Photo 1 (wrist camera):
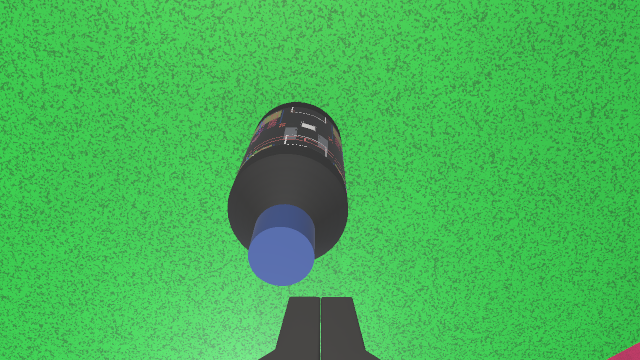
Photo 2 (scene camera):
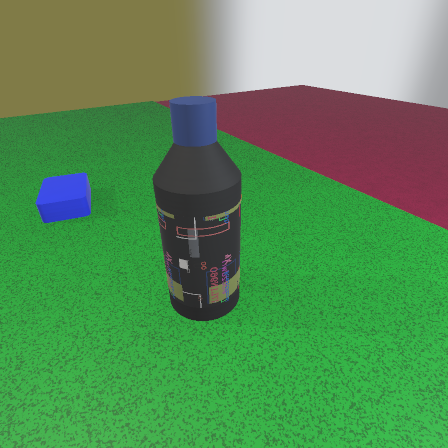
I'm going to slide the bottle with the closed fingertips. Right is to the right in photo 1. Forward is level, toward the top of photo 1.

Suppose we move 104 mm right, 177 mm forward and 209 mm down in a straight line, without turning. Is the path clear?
Yes.
